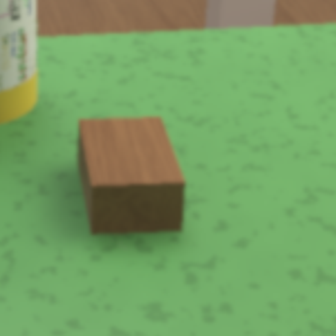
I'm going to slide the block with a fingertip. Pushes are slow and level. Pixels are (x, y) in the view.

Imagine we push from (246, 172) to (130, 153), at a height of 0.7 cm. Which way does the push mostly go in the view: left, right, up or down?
left

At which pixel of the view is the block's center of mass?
(127, 172)

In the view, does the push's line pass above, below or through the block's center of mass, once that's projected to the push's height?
Above it

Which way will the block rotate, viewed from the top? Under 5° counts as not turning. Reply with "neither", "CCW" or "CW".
CCW
